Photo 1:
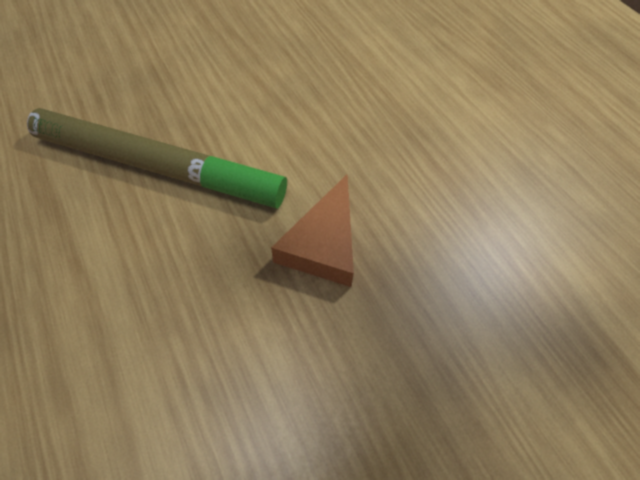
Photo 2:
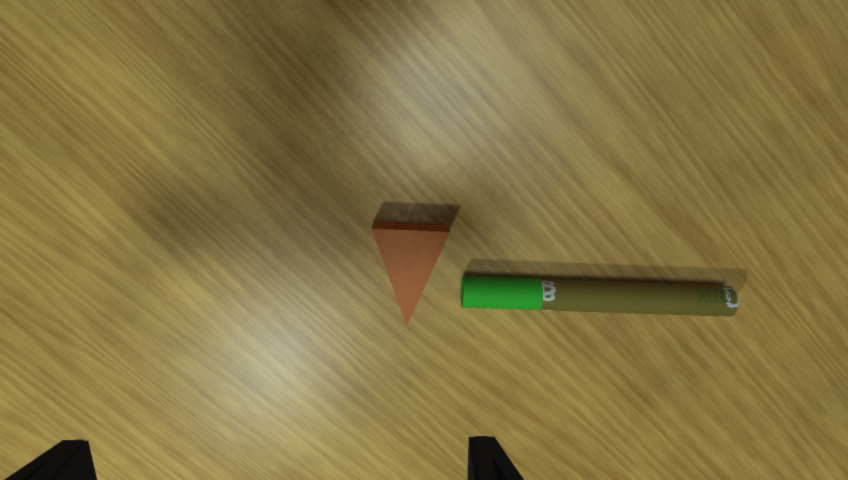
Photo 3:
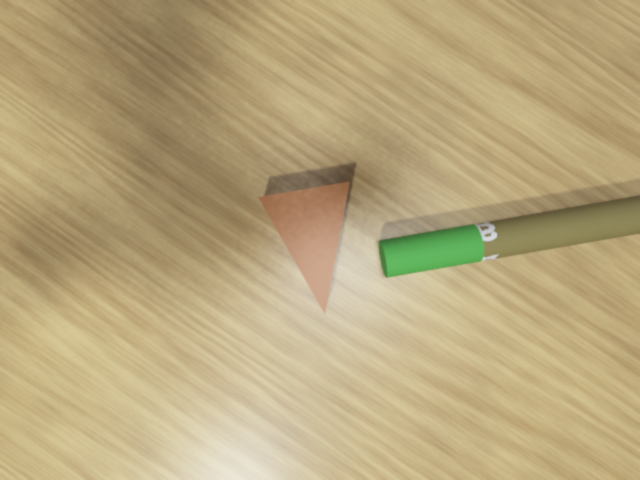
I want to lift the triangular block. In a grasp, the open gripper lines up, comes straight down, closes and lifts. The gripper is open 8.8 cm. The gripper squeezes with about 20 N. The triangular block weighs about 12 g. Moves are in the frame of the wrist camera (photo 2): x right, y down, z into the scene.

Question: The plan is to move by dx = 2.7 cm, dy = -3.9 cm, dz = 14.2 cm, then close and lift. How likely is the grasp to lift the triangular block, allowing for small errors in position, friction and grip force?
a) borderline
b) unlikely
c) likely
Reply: b

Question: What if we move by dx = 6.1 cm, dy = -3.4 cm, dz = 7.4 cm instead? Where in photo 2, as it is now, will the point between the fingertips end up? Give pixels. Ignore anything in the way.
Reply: (497, 293)

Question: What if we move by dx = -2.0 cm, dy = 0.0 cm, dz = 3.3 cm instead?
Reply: (241, 422)
